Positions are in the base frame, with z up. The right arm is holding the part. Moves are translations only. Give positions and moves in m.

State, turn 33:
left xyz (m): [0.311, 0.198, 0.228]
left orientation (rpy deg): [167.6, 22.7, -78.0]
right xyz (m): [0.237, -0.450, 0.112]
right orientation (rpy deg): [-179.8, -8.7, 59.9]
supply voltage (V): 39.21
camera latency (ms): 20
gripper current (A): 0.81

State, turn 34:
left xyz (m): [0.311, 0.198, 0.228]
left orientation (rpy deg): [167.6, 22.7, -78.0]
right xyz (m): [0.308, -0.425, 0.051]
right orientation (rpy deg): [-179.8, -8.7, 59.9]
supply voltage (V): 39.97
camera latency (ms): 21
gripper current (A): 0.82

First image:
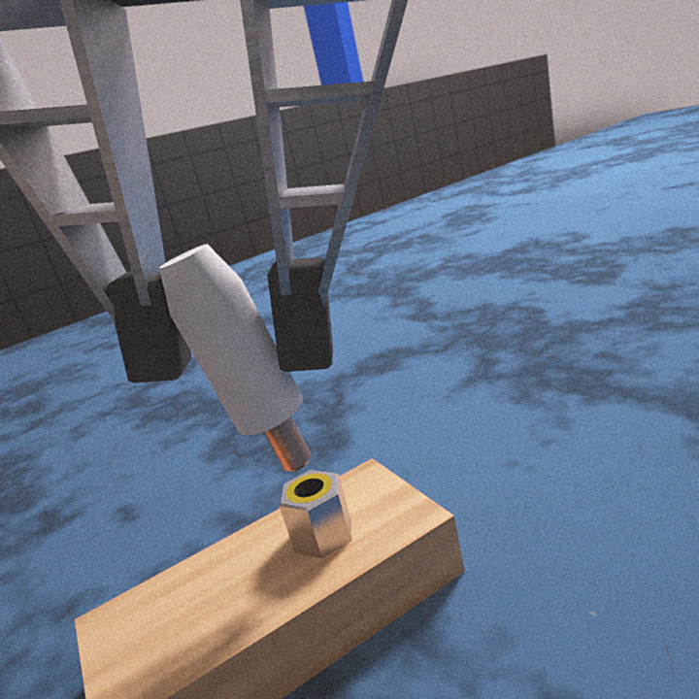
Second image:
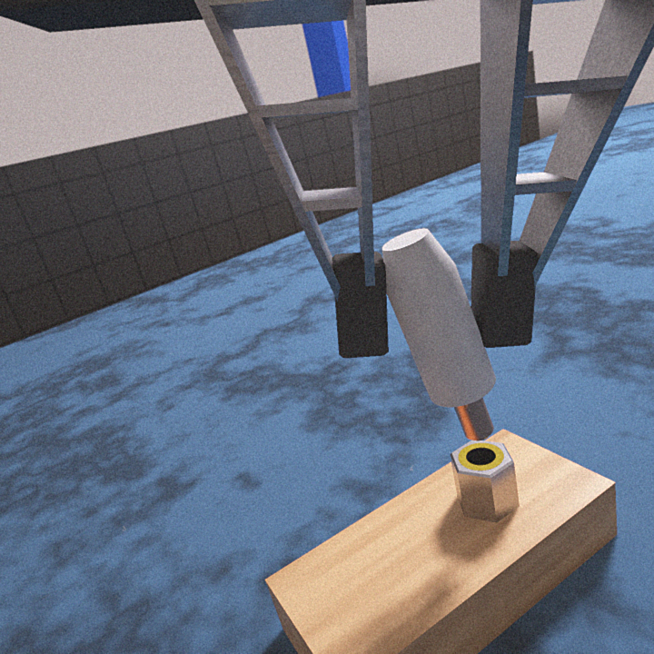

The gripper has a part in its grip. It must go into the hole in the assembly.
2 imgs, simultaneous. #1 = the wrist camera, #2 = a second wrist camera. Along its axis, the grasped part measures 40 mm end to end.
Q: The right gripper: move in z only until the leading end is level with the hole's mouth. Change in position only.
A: [0.000, 0.000, -0.007]
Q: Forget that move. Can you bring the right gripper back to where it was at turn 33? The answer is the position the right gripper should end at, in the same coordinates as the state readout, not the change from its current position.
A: [0.237, -0.450, 0.112]
